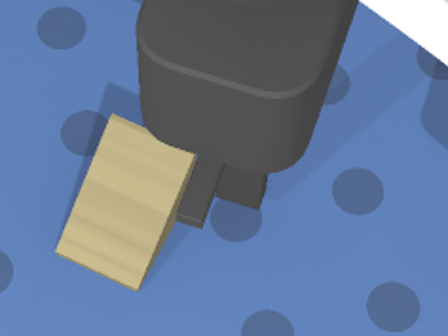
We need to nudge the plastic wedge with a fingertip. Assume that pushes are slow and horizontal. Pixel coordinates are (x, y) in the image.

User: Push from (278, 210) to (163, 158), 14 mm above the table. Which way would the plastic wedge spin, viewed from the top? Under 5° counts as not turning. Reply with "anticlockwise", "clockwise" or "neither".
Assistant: anticlockwise

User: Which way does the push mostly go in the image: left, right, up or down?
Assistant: left
